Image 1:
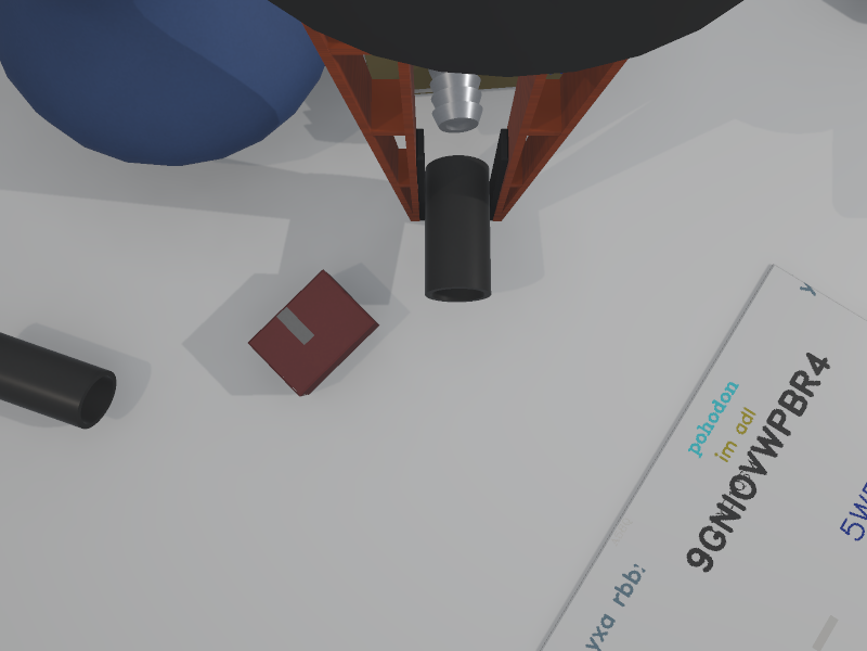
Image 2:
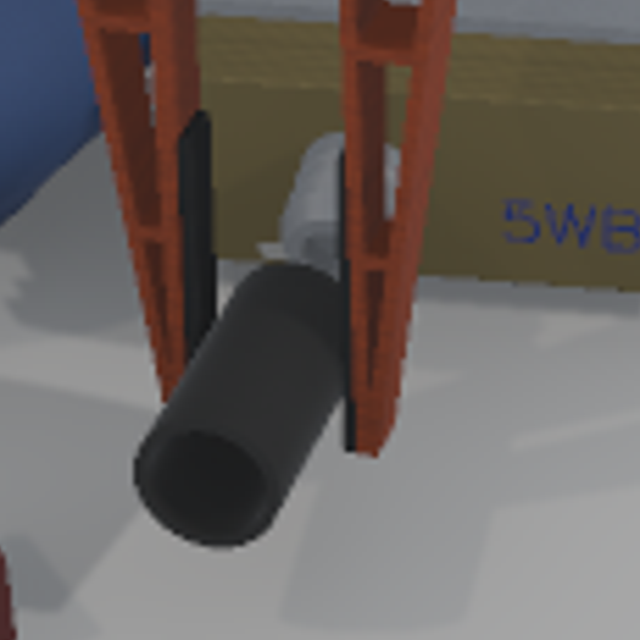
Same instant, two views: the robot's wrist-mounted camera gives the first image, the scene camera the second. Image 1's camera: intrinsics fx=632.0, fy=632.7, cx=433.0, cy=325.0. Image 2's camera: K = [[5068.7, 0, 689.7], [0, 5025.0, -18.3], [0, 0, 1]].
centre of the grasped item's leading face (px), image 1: (457, 168)
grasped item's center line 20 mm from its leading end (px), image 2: (251, 406)
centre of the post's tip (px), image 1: (458, 125)
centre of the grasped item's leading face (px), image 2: (299, 323)
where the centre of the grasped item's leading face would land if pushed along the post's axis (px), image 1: (453, 128)
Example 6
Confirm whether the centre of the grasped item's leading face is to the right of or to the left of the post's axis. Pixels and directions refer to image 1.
left
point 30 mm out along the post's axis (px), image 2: (277, 402)
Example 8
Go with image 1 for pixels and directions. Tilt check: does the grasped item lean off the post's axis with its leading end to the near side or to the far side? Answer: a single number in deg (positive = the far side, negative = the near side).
+7
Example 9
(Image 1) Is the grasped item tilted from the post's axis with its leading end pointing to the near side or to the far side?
far side
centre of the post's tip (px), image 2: (329, 255)
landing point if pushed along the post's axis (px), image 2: (319, 265)
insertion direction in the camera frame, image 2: [0.16, -0.57, 0.81]
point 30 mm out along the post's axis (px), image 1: (466, 227)
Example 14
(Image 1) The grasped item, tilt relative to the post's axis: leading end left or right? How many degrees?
right, 4 degrees
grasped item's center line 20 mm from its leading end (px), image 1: (457, 234)
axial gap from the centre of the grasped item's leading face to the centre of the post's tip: 12.3 mm
